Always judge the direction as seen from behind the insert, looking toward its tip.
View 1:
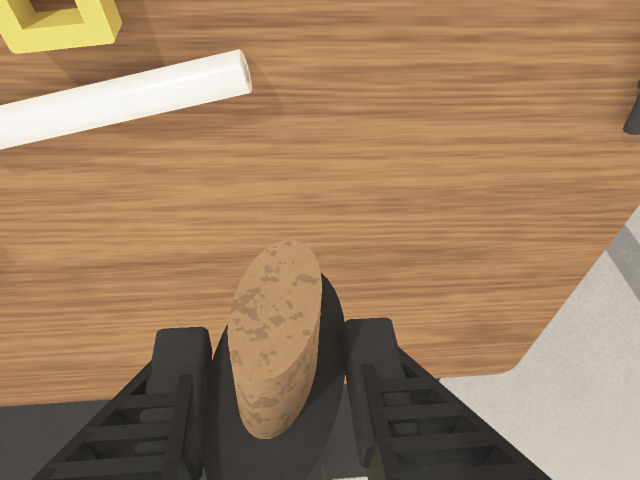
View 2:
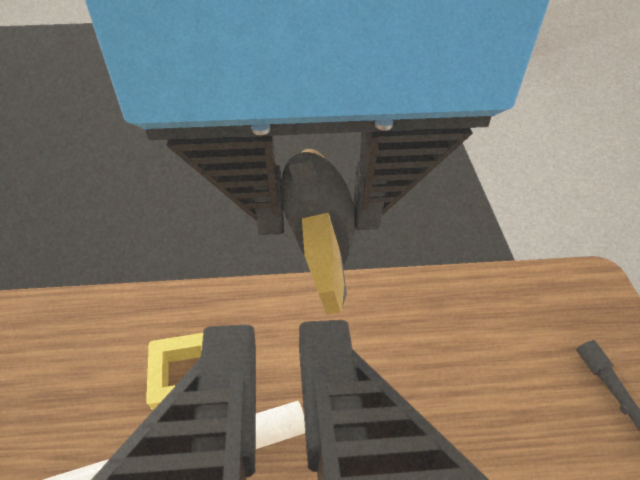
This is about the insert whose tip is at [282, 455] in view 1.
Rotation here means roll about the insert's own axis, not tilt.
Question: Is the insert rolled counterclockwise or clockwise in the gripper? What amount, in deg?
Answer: Clockwise, 13°
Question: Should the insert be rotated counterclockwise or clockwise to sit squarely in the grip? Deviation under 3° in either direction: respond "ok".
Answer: Counterclockwise
